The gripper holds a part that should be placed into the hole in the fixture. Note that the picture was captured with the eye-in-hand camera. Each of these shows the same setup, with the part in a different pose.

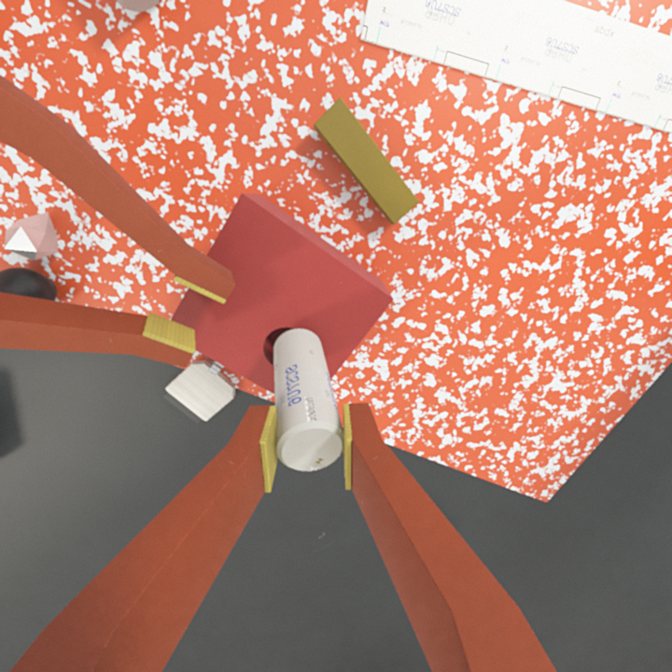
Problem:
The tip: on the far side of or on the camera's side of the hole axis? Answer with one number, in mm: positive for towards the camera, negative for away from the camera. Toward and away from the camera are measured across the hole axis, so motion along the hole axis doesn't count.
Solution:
3.7

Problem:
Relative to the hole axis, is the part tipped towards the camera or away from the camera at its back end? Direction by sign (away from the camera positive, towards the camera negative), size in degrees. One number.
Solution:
6

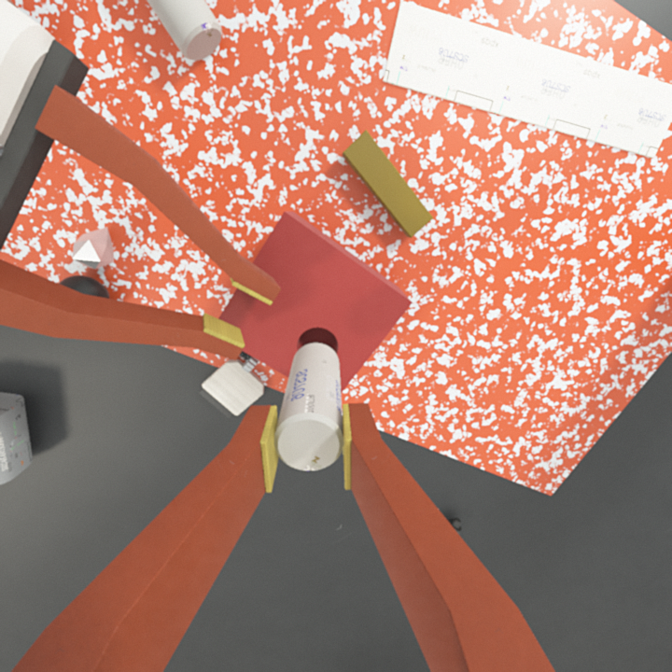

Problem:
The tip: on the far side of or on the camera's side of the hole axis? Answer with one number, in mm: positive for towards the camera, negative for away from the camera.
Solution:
-0.2

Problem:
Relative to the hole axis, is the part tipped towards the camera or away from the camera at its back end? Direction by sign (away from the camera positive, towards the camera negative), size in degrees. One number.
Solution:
0

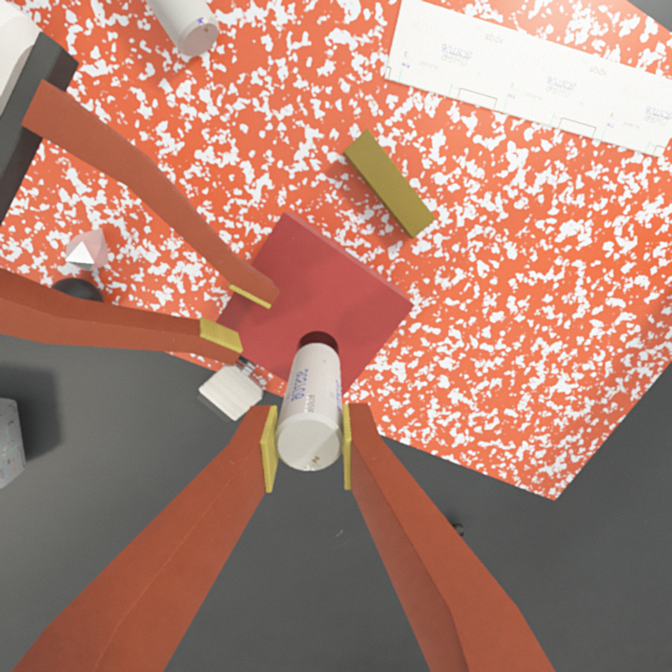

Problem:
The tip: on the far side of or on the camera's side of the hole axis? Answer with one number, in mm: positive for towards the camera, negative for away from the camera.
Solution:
0.0

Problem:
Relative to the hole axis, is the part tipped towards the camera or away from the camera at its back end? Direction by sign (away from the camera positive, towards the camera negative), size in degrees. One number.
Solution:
0
